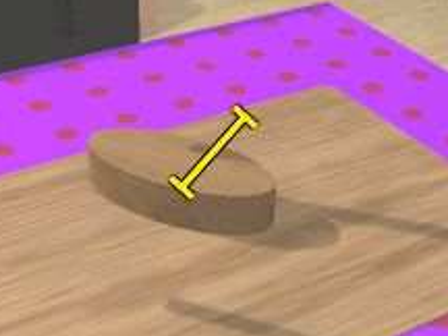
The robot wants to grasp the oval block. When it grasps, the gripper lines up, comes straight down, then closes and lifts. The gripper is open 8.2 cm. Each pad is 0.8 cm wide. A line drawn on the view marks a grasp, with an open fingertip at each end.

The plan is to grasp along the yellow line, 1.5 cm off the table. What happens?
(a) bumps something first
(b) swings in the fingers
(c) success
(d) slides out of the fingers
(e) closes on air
a
